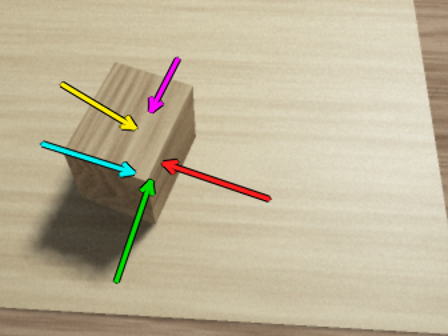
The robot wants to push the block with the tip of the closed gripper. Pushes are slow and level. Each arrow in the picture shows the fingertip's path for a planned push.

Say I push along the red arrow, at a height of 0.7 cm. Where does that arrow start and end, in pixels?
From [268, 198] to [164, 163]

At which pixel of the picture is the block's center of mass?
[135, 143]

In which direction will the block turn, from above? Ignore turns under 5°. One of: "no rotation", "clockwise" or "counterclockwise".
no rotation
